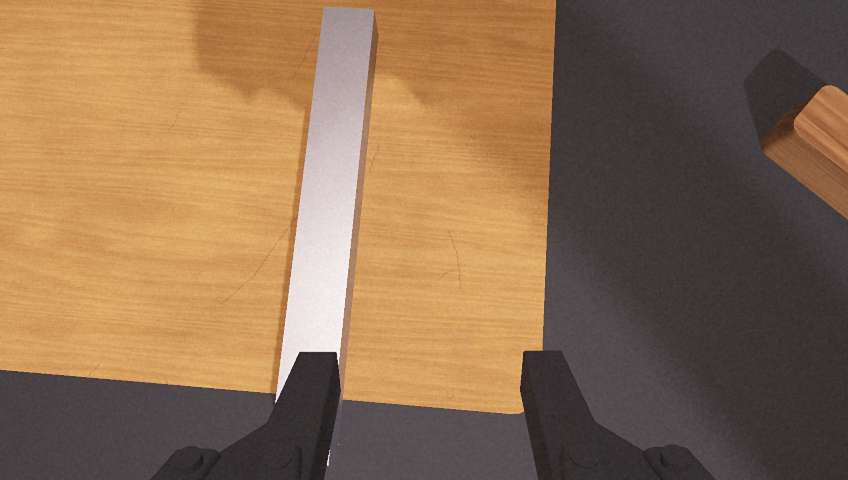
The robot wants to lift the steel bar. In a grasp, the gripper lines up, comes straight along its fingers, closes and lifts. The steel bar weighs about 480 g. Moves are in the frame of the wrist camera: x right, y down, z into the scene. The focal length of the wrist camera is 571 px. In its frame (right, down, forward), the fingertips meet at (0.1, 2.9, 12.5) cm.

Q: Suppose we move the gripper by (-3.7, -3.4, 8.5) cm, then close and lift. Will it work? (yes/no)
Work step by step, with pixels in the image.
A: Open fingertips: (273, 228) and (381, 227)
Their height above the table: 1.3 cm
Way in: clear.
The fingers overlap it by 1.1 cm from their tips.
Width at the pads: 2.0 cm
Once gripped, the pads press on it about 5° from head-on.
Weight: about 480 g
Center of mass: (330, 222)
The pads can hold that.
Answer: yes
